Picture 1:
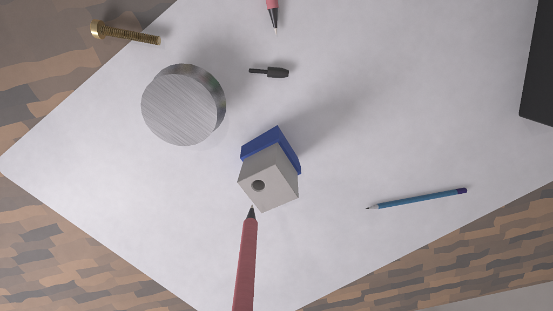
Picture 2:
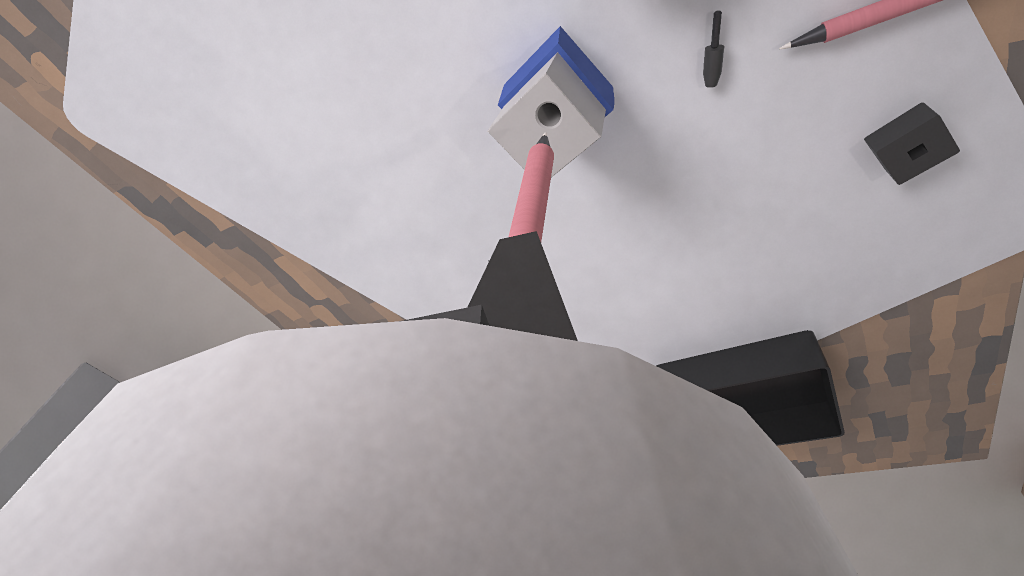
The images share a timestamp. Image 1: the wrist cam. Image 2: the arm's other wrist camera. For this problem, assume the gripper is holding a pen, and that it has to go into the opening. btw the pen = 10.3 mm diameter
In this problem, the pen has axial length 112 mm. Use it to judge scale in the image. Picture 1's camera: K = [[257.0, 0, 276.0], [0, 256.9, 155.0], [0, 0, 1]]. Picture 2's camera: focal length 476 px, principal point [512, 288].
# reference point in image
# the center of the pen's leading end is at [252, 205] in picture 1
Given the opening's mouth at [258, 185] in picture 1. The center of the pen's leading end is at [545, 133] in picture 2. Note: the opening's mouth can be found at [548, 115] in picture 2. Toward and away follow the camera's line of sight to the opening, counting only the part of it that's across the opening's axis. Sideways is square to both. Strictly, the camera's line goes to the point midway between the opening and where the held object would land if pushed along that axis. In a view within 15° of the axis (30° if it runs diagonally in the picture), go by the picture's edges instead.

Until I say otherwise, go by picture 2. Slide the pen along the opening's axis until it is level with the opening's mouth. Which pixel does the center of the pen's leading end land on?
[555, 110]
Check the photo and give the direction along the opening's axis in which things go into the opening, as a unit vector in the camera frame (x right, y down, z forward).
[0.21, -0.61, 0.76]
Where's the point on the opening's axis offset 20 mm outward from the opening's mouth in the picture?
[542, 130]
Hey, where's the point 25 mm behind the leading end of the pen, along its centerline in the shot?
[540, 160]
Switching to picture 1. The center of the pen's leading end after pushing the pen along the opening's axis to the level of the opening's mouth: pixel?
[256, 182]
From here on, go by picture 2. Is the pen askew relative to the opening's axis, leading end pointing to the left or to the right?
Left
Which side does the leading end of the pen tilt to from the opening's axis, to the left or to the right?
Left
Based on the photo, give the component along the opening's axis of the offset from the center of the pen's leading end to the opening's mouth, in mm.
29.6
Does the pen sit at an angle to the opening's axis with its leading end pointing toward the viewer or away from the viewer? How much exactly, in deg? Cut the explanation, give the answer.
1° toward
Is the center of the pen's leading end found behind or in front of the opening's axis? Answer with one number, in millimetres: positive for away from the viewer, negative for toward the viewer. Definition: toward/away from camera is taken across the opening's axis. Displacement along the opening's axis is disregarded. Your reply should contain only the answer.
-3.3
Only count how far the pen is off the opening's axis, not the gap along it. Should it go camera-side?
No.
